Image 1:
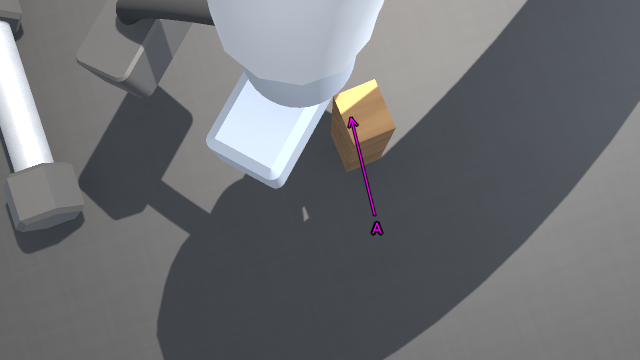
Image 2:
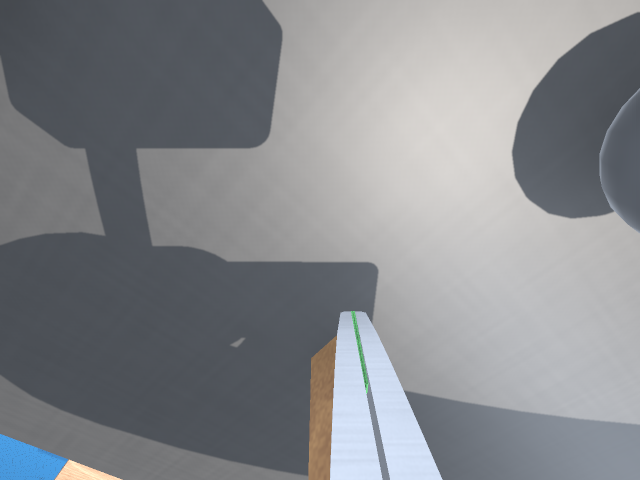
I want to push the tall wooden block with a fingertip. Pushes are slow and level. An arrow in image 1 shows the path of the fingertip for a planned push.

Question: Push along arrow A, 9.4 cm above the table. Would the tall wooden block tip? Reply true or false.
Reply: true

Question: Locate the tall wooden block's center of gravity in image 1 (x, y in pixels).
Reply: [359, 131]
